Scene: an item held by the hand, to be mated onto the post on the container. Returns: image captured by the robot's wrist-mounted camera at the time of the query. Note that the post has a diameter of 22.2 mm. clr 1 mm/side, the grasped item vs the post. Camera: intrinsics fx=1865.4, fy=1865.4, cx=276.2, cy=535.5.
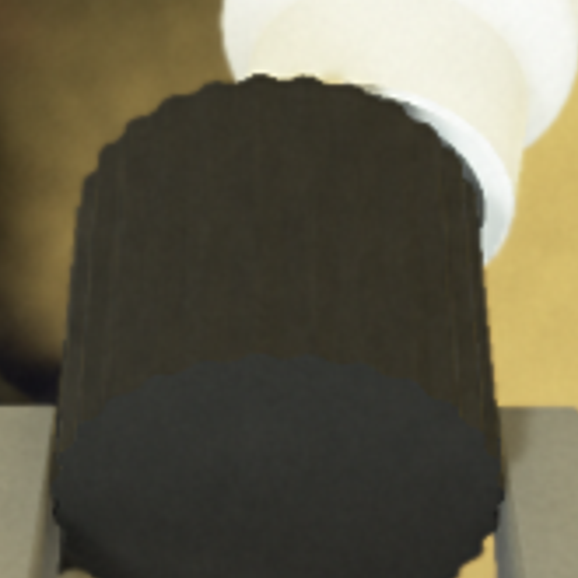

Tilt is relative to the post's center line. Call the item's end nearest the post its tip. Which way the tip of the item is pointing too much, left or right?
It points too much to the left.
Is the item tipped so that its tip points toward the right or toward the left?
Its tip points toward the left.
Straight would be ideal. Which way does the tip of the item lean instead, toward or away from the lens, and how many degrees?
Away from the lens, 3.7°
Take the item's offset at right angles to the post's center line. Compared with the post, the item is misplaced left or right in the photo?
Left
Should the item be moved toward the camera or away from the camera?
toward the camera
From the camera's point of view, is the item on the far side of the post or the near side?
The far side
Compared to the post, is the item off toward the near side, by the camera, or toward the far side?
Toward the far side, 1.2 mm.
